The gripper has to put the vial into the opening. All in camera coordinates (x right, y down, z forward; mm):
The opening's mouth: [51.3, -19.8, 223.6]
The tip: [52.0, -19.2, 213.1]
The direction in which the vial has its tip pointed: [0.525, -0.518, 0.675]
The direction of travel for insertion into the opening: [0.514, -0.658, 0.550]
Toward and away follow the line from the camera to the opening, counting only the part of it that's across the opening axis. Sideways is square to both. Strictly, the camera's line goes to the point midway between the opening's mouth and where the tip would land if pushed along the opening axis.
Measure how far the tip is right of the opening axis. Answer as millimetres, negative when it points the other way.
+2.5
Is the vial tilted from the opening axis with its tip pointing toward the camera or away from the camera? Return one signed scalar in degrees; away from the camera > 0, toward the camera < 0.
+10
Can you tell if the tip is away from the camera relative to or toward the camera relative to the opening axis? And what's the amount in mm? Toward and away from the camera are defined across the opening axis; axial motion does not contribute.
8.4 mm toward
